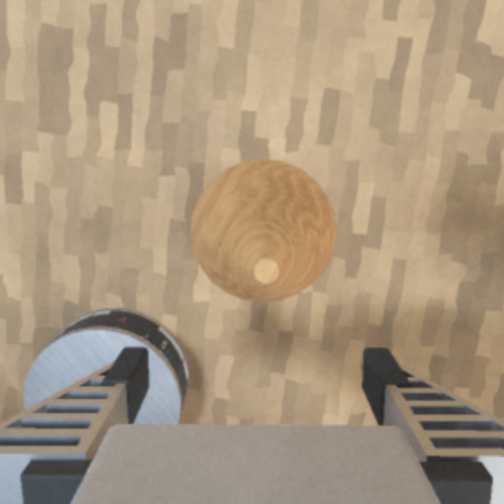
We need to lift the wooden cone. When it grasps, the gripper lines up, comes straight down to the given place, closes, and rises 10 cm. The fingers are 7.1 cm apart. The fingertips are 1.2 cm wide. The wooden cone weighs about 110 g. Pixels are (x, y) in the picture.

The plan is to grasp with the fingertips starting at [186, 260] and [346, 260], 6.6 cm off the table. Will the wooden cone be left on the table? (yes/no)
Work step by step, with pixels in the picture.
Way in: clear.
The fingers overlap it by 2.0 cm from their tips.
Width at the pads: 2.6 cm
Once gripped, the pads press on it about 25° from head-on.
Weight: about 110 g
Center of mass: [264, 241], 0.0 cm horizontally from the middle of where it's gripped
The pads can hold that.
Answer: no
